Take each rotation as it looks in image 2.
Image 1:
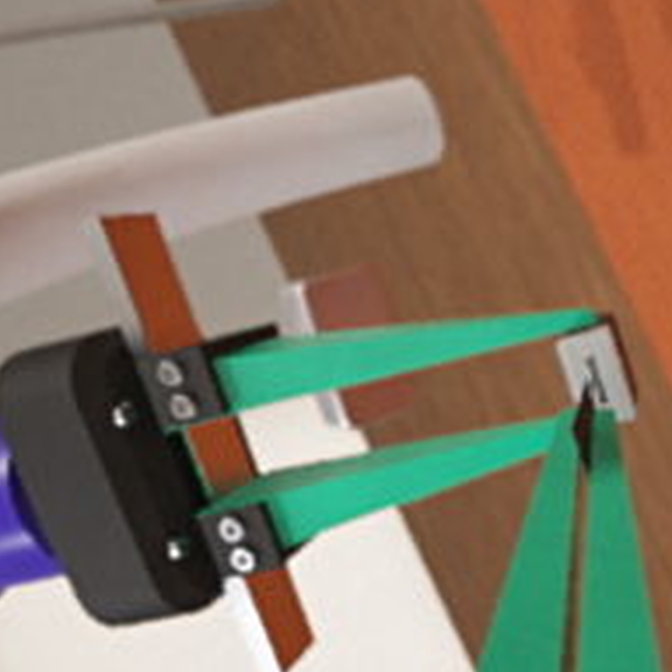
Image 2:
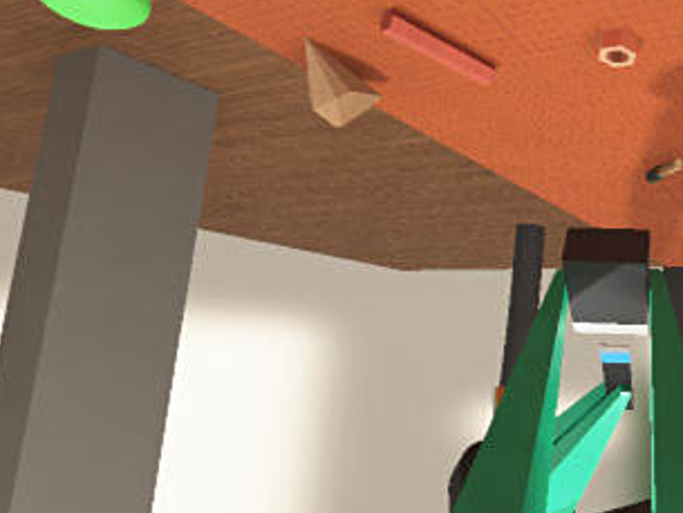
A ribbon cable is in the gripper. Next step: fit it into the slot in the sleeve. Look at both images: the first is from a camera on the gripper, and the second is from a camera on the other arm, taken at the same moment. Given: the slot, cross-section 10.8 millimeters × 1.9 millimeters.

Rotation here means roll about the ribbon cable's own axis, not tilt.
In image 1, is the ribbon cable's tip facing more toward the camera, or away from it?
Away
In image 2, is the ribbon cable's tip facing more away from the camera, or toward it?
Toward
